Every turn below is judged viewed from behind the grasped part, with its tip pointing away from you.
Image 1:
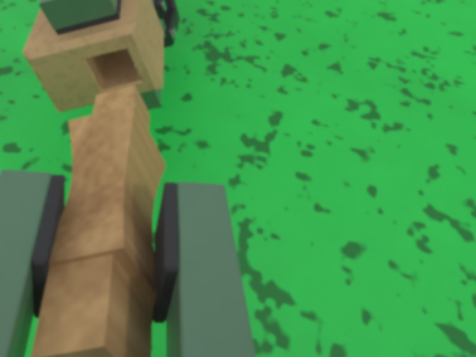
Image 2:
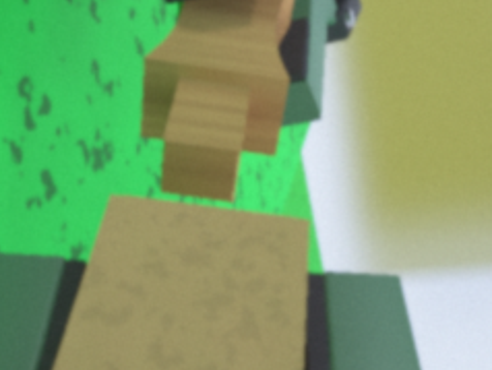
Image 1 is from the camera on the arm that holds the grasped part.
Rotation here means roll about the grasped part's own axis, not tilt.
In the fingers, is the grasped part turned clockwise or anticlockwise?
anticlockwise

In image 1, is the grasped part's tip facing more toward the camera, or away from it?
away
